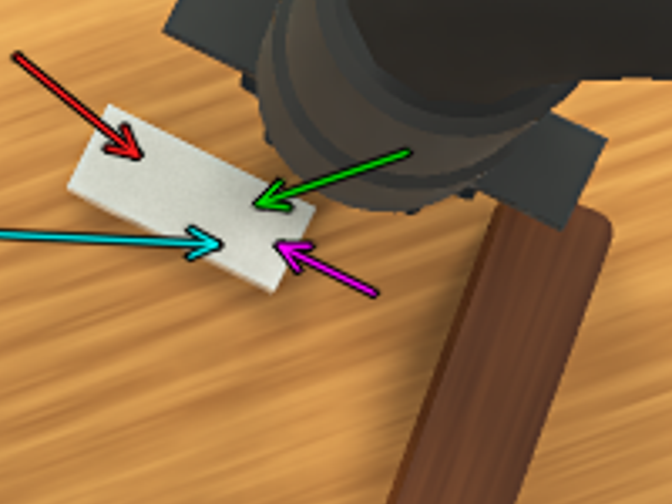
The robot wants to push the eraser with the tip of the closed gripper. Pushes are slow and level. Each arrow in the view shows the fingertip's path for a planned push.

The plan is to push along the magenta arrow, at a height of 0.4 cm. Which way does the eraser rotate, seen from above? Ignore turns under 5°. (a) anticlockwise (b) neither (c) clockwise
b
